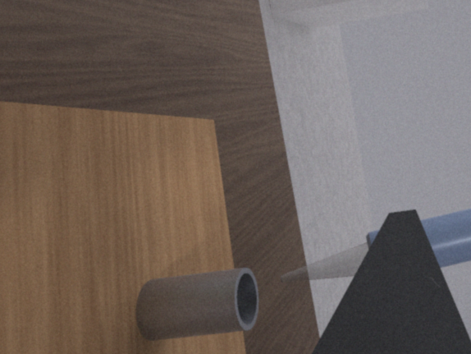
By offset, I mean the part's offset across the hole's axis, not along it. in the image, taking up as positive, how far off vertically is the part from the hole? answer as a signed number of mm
+4 mm

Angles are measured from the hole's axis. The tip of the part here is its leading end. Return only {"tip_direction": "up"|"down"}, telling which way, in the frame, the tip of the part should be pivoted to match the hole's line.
{"tip_direction": "up"}

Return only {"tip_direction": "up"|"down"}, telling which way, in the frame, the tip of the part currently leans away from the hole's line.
{"tip_direction": "down"}

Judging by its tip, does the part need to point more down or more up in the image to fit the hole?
up

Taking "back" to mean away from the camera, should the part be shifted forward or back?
forward

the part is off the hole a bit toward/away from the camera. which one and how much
away, 3 mm

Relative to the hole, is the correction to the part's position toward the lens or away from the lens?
Toward the lens

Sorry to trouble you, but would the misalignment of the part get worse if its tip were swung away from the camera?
No

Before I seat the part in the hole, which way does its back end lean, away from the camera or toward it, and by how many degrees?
Away from the camera, by 9 degrees.
